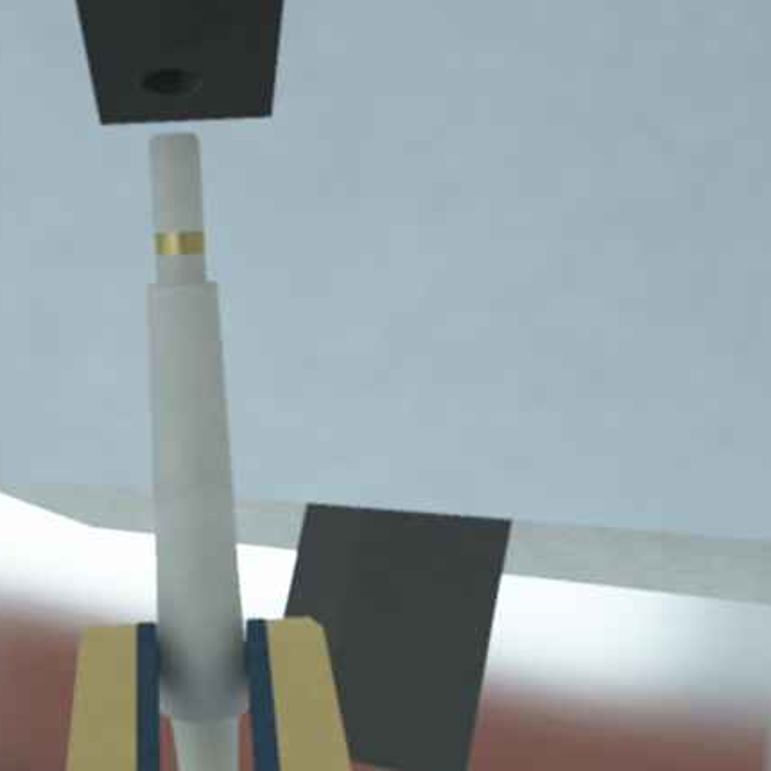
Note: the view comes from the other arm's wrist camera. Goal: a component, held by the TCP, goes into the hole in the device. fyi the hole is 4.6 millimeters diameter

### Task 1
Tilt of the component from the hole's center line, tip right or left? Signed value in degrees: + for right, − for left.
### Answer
-1
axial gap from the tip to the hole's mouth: 0.0059 m
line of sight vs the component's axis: 86 degrees
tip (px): (173, 134)
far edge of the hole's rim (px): (171, 97)
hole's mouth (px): (170, 84)
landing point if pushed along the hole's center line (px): (170, 64)

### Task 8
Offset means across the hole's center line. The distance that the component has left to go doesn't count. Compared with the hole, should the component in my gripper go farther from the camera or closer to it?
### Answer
It should go farther from the camera.

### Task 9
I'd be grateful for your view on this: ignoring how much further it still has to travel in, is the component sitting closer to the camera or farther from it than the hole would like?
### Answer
closer

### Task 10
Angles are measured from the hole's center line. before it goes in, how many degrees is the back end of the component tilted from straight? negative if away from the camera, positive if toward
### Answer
-21°

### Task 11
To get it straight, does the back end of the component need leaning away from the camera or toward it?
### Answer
Toward the camera
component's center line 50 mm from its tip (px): (206, 732)
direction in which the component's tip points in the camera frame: [-0.05, -0.98, -0.20]
